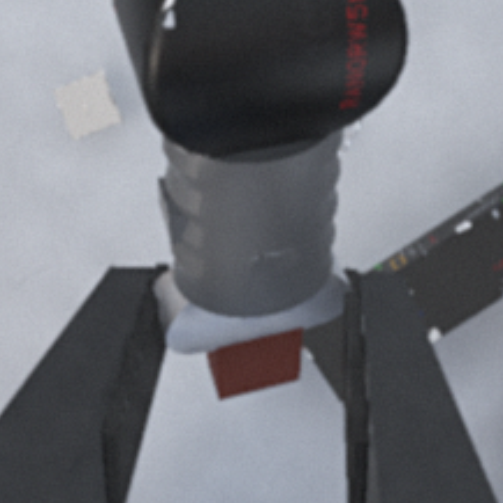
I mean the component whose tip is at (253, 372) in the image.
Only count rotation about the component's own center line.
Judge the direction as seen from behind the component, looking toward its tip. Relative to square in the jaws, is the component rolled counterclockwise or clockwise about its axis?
Counterclockwise
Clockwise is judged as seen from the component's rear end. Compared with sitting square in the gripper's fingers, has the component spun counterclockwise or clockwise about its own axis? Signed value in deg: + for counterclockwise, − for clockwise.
20
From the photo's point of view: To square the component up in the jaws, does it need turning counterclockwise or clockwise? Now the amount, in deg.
Clockwise, 20°
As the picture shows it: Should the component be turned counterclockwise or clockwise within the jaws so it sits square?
Clockwise
